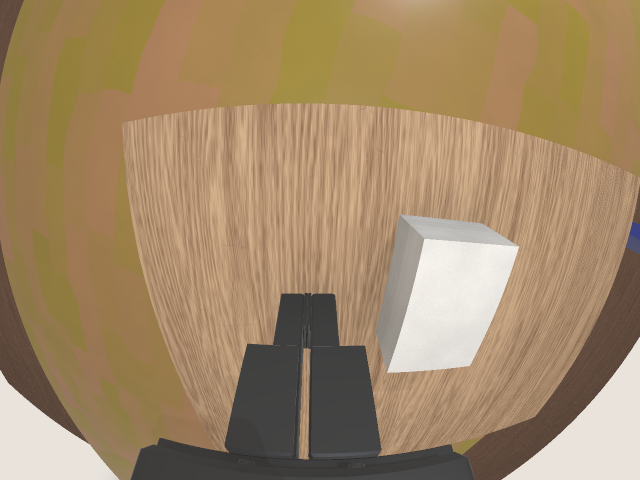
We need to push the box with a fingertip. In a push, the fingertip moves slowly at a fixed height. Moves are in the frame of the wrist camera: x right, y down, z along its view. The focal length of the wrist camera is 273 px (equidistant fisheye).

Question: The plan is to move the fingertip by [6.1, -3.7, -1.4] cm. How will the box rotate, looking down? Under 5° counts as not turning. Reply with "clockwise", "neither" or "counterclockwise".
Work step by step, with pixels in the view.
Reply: The push goes from [308, 304] to [420, 240].
In the view, it goes mostly right.
The center of mass is at [440, 296]. Projected to the push's height, it's at [434, 287].
The push's line passes above the center of mass.
Pushing right, above the center of mass, turns it clockwise.
Answer: clockwise
